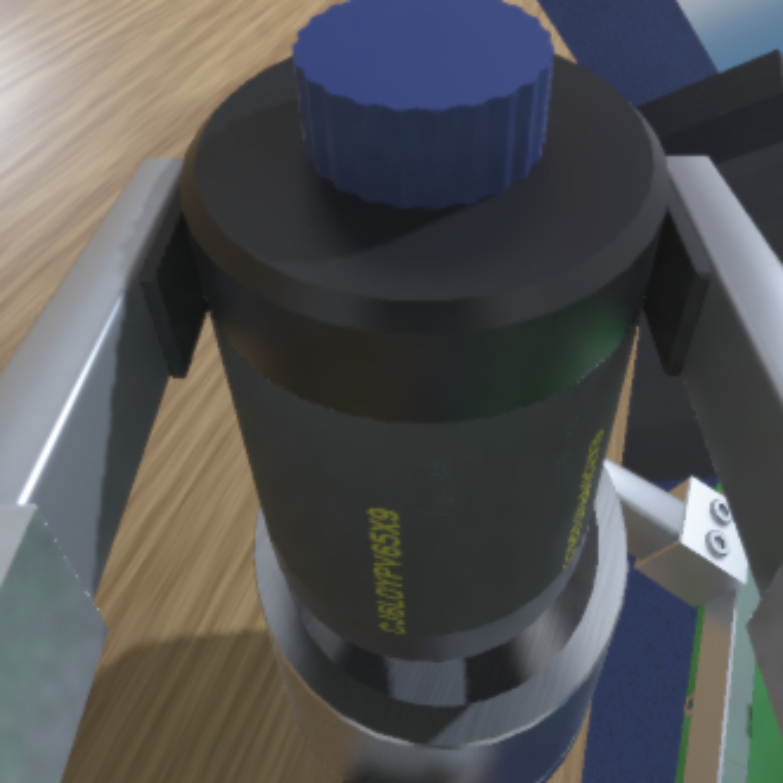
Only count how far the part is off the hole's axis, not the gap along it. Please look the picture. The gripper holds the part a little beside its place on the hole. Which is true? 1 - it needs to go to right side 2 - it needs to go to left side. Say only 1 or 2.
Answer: 1
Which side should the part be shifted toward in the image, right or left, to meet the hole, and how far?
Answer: Right, 2 mm
